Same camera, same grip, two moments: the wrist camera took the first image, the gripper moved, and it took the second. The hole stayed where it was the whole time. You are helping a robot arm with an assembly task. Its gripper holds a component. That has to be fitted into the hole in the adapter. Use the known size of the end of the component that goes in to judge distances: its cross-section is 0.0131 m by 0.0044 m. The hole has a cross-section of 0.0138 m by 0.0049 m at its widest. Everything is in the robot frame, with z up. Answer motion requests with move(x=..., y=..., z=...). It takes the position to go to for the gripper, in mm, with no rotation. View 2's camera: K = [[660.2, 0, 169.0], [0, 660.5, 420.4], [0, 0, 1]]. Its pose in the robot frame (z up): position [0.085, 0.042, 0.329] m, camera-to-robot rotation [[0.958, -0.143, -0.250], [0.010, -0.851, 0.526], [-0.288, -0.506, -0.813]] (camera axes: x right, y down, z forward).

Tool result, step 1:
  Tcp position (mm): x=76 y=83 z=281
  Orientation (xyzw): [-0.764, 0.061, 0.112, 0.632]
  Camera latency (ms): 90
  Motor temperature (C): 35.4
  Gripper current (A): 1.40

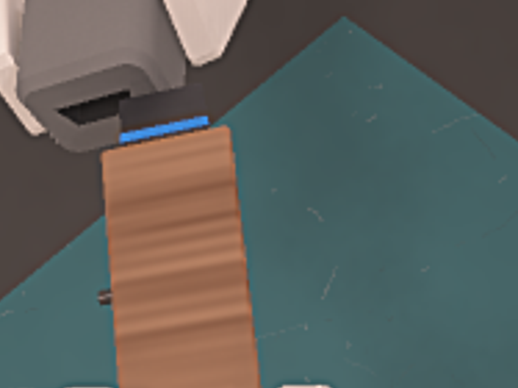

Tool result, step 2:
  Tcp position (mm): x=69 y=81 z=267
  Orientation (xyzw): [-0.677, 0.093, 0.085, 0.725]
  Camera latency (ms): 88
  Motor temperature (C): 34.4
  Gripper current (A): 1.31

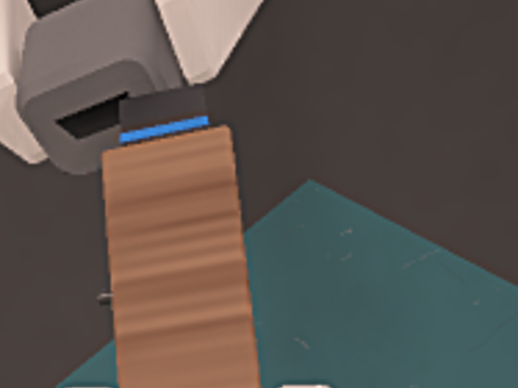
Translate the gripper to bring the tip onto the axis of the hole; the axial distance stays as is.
move(x=58, y=81, z=266)
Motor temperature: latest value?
34.4 C
